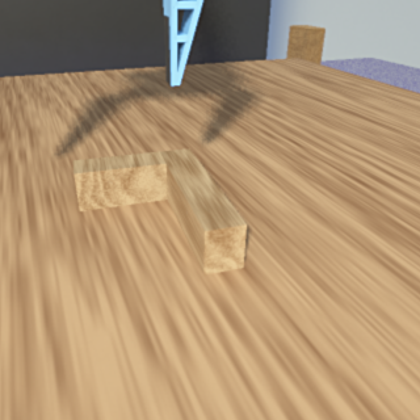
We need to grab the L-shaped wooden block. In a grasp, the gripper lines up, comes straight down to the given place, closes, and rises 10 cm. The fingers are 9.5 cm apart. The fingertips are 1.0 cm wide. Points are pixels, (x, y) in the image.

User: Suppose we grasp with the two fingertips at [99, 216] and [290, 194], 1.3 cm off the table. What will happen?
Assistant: It's held firmly, and lifts cleanly.
